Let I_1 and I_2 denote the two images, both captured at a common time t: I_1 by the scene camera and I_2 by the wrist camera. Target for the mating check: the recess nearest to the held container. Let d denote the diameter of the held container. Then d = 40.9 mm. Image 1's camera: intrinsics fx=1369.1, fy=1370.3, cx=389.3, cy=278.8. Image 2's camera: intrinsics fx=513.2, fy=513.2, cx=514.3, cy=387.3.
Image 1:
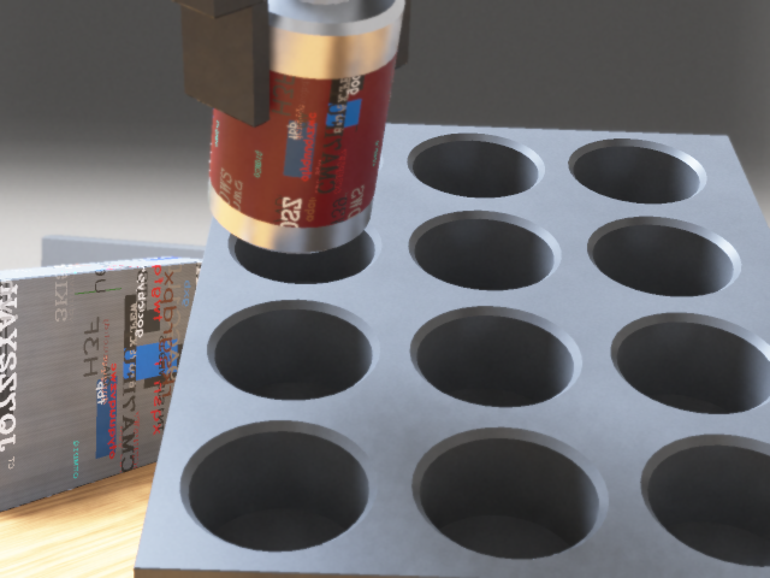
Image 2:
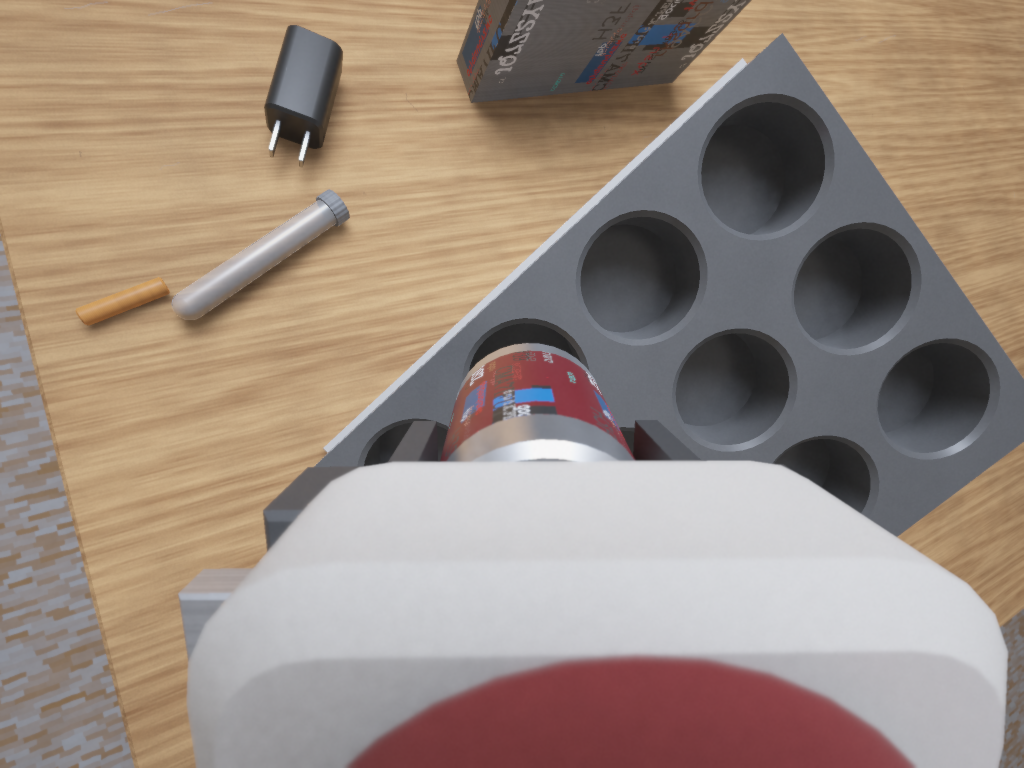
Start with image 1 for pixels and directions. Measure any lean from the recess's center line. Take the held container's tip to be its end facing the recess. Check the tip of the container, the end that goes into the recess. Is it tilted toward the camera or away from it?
Away from it

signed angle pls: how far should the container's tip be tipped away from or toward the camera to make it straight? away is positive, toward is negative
-6.1°

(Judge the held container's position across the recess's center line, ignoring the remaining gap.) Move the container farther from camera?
Yes

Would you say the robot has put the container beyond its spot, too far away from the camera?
No

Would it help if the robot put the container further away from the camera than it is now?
Yes

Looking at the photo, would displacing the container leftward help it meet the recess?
No

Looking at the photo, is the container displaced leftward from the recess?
Yes

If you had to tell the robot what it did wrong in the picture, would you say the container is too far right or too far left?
I'd say it's too far left.

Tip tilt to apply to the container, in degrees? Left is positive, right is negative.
-5.3°
